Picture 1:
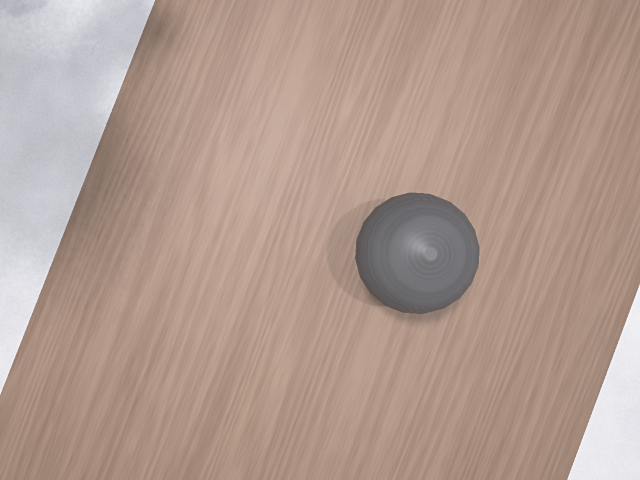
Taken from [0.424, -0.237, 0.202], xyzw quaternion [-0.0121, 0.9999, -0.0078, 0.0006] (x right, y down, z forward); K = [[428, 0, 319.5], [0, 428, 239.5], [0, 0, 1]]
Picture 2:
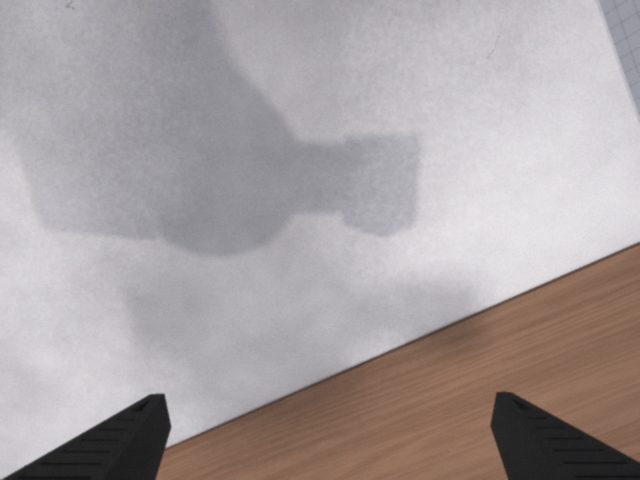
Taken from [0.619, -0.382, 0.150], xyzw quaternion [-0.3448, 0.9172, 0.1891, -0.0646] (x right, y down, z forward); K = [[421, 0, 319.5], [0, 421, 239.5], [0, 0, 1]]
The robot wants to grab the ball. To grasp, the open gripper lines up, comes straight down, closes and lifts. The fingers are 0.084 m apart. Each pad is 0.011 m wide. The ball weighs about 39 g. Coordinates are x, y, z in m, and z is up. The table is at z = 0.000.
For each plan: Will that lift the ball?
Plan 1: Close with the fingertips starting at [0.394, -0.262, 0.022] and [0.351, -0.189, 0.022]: Yes
